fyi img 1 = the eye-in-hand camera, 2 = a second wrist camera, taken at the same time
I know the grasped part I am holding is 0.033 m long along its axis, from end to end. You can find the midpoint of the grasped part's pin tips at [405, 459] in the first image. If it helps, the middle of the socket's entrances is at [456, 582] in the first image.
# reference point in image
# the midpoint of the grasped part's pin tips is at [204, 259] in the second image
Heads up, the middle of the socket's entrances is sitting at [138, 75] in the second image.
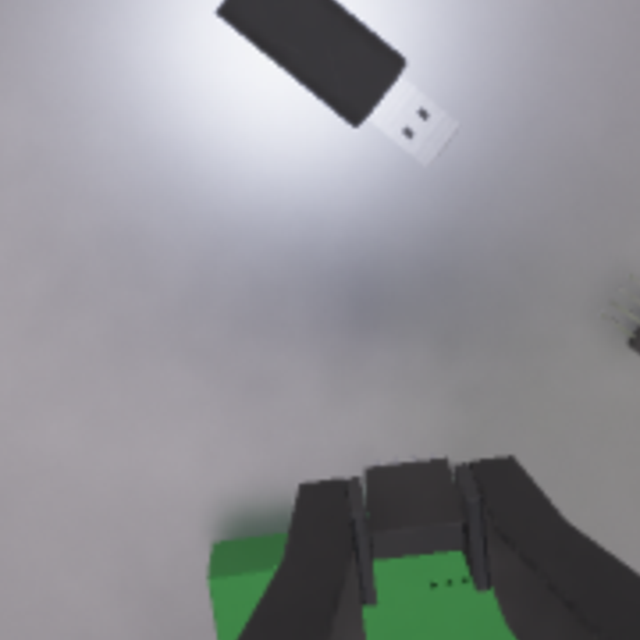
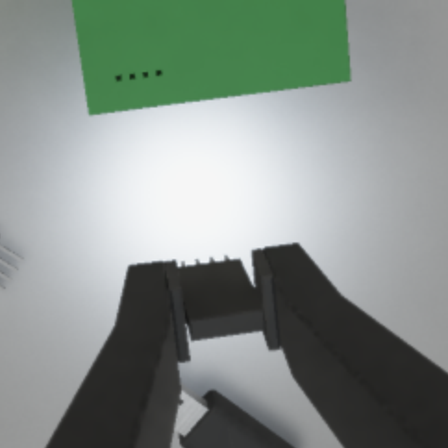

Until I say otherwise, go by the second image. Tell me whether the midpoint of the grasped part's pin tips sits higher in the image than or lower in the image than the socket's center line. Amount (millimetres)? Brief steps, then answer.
Tip at [204, 259], socket at [138, 75]
Gap along the axis ≈ 25.4 mm
Pushed straight in, it lands at [194, 221]
Its miss has a component of 146.0 px toward the bottom of the picture
Scale that way ≈ 5.16 px/mm
Offset = 146.0 / 5.16 = 28.3 mm
=> lower, 28.3 mm

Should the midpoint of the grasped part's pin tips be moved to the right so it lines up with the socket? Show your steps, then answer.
Tip at [204, 259], socket at [138, 75]
Gap along the axis ≈ 25.4 mm
Pushed straight in, it lands at [194, 221]
Its miss has a component of 56.0 px to the right
Scale that way ≈ 5.23 px/mm
Offset = 56.0 / 5.23 = 10.7 mm
=> no

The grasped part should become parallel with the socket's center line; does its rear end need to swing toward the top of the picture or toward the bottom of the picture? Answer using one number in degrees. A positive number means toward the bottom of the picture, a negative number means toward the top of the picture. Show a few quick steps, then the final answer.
Tip at [204, 259]
30 mm back along its center line: [225, 318]
If it were straight, that would be at [218, 319]
The difference has a component of 1.0 px toward the top of the picture
At about 6.31 px/mm, that's 1.0 / 6.31 = 0.2 mm
Its rear end leans asin(0.2 / 30) = 0° that way
=> 0

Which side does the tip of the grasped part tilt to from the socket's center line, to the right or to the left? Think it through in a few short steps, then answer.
Tip at [204, 259]
30 mm back along its center line: [225, 318]
If it were straight, that would be at [218, 319]
The difference has a component of 6.5 px to the right
At about 6.7 px/mm, that's 6.5 / 6.7 = 1.0 mm
Its rear end leans asin(1.0 / 30) = 2° that way, so its tip points to the left
=> left
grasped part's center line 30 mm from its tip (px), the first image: [416, 532]
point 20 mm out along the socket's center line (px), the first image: [472, 631]
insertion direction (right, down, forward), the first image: [-0.04, -0.31, 0.95]
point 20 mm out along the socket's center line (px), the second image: [140, 92]
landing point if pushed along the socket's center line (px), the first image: [392, 412]

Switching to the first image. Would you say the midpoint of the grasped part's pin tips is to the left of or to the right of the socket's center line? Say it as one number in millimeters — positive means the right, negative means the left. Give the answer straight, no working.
-2.3
